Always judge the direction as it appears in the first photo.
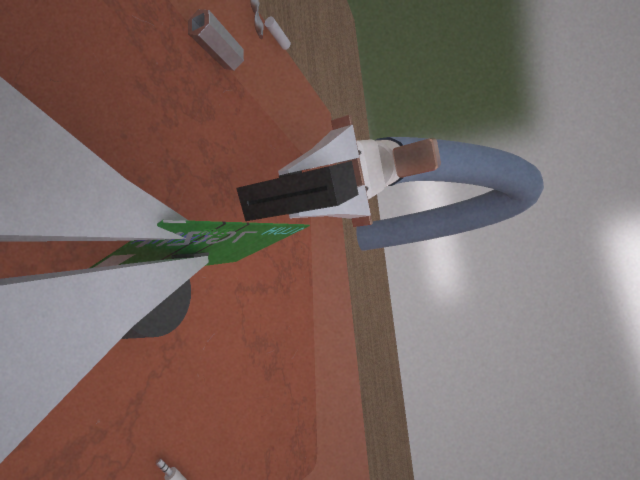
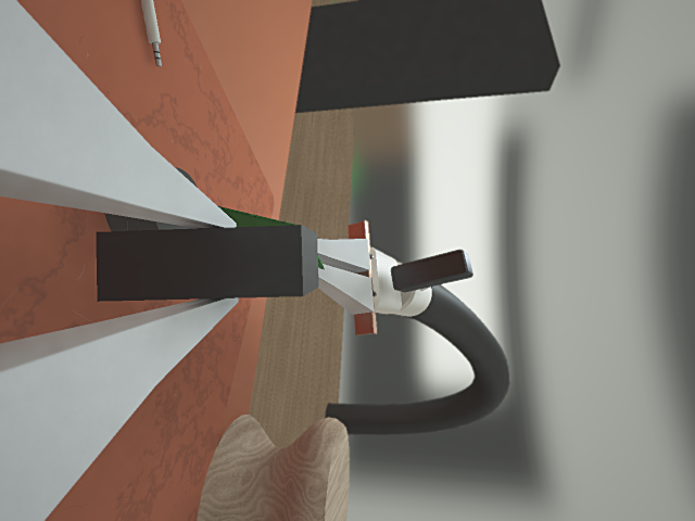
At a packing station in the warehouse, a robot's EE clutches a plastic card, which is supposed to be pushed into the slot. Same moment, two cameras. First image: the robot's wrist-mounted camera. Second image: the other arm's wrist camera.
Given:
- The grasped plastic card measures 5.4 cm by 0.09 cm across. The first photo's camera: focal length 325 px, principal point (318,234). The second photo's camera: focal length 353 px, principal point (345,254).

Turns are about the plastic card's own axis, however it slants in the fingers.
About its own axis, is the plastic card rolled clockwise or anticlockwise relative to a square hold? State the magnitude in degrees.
Anticlockwise, 18.7°
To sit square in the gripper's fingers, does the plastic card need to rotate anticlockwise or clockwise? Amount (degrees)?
Clockwise, 18.7°
